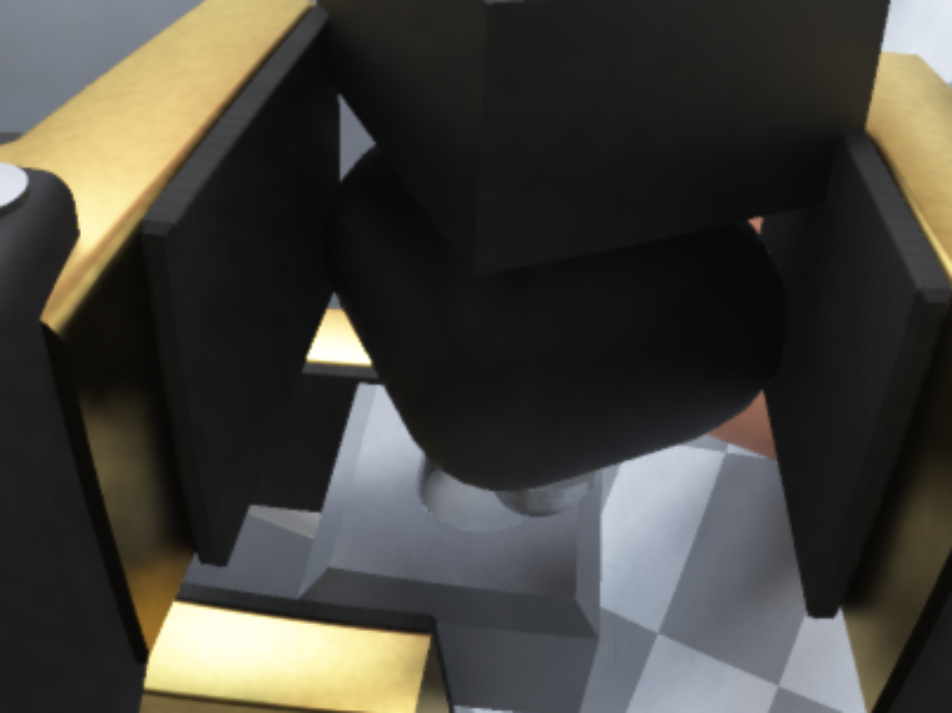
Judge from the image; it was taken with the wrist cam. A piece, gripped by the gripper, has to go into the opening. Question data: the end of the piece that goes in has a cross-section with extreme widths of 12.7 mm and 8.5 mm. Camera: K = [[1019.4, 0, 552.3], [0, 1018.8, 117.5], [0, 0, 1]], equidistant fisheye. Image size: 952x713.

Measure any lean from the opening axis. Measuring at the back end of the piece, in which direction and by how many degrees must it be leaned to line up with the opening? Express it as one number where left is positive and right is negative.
-2°
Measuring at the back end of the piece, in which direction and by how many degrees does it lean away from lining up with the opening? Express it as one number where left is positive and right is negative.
+2°
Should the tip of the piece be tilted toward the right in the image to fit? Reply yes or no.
no
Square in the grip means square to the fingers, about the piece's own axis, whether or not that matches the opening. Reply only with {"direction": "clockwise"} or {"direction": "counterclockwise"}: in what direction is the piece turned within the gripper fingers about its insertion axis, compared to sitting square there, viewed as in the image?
{"direction": "counterclockwise"}
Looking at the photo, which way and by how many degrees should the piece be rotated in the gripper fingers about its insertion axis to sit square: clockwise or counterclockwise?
clockwise, 29°
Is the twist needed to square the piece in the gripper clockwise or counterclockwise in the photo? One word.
clockwise
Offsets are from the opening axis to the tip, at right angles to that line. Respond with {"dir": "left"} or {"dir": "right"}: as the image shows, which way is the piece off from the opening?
{"dir": "right"}
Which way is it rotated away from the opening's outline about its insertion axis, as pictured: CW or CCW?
CCW
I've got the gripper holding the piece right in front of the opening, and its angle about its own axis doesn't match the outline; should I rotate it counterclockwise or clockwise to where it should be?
Rotate it 29° clockwise.
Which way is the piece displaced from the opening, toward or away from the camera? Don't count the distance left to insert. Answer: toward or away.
toward
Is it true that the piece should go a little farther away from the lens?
Yes
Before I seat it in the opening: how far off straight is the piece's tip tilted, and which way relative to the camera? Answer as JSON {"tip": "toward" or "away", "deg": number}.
{"tip": "toward", "deg": 3}
